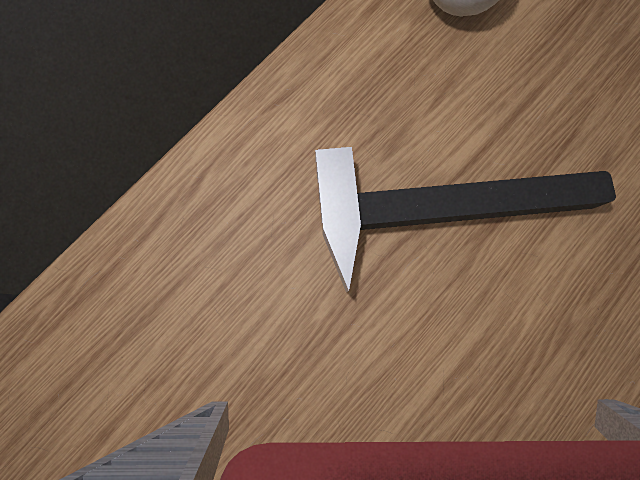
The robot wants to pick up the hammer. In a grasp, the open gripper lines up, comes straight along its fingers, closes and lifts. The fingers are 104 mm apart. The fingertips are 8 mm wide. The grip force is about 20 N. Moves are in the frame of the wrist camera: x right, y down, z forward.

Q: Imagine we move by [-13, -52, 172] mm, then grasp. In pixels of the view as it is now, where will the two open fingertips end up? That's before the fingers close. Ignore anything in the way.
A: [266, 236] and [411, 235]

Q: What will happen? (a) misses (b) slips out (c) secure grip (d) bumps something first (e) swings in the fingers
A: c
